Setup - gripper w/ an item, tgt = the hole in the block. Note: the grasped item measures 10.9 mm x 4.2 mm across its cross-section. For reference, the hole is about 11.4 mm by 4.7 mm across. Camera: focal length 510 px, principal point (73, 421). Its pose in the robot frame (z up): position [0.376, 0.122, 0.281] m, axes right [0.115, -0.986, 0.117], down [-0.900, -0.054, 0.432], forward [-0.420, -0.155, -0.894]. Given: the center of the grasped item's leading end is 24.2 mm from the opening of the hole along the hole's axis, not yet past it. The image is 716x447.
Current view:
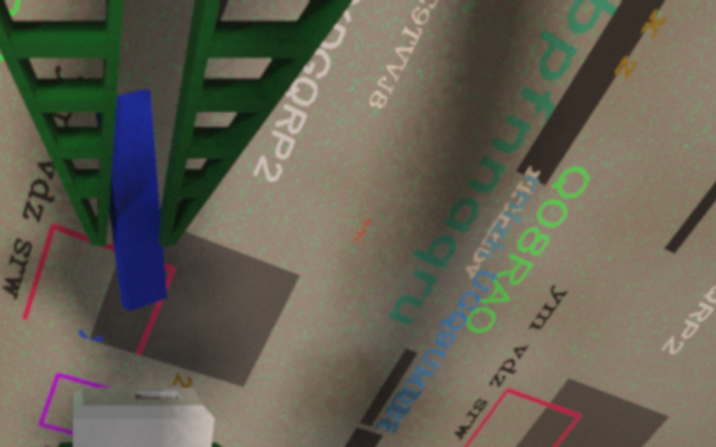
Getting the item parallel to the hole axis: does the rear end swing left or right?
right

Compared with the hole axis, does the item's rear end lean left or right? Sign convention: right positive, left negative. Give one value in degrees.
-9

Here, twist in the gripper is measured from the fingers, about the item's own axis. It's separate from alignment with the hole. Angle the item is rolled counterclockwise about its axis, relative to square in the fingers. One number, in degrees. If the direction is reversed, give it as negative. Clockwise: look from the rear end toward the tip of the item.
21

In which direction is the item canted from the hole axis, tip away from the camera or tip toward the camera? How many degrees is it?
away, 13°

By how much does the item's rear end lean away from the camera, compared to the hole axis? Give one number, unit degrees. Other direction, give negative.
-13

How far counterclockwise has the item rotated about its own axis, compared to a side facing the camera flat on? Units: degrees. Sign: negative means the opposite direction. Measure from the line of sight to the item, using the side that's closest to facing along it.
25

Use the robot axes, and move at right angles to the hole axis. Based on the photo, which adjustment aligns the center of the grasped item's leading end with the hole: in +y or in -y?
-y

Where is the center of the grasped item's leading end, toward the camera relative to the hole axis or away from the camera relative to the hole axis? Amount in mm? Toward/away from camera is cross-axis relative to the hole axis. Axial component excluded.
away, 3 mm

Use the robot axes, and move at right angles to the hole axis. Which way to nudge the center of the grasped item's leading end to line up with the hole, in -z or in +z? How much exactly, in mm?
+z, 4 mm

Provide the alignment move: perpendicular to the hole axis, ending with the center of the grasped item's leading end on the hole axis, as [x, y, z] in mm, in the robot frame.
[0.5, -3.9, 4.0]

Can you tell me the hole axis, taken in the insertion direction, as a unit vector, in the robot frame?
[-0.99, -0.11, 0.01]

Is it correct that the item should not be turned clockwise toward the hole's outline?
No
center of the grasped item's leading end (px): (144, 302)
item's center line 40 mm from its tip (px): (125, 126)
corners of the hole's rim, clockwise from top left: (134, 392), (176, 392), (179, 398), (136, 398)
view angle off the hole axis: 68°
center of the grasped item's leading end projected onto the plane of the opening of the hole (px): (139, 390)
